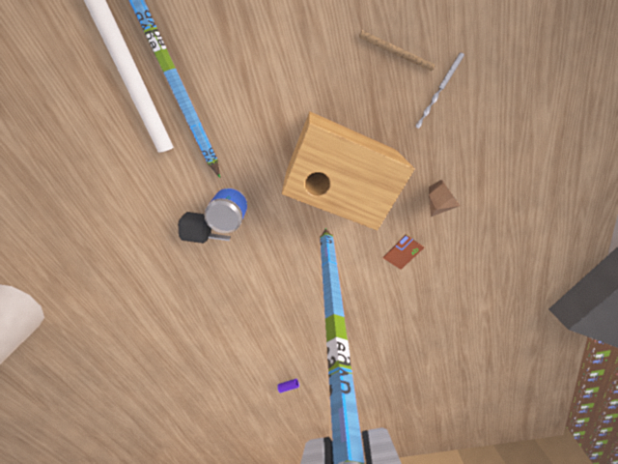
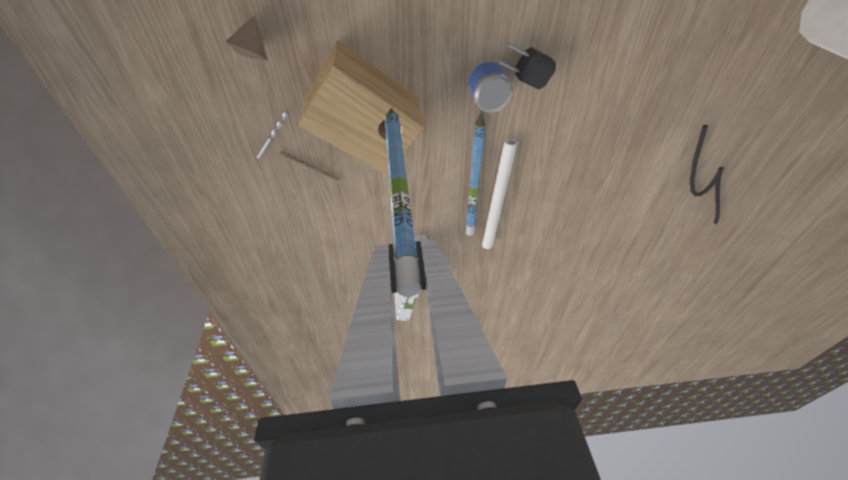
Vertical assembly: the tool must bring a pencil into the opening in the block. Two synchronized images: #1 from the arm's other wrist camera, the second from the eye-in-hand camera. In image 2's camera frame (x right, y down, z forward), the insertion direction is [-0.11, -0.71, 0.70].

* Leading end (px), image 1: [325, 228]
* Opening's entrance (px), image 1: [317, 184]
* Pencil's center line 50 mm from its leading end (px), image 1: [330, 275]
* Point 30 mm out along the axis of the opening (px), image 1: [318, 202]
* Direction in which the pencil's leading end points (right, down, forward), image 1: [0.00, -0.49, 0.87]
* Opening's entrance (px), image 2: [389, 130]
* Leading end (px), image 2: [391, 108]
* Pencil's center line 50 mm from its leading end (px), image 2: [395, 150]
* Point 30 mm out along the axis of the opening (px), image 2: [391, 152]
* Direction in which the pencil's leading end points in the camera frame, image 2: [-0.11, -0.71, 0.70]
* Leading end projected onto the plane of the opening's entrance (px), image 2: [389, 96]
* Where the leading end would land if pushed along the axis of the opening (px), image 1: [324, 217]

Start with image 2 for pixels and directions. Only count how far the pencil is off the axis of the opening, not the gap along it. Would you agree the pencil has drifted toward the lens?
Yes

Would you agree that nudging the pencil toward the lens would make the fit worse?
Yes
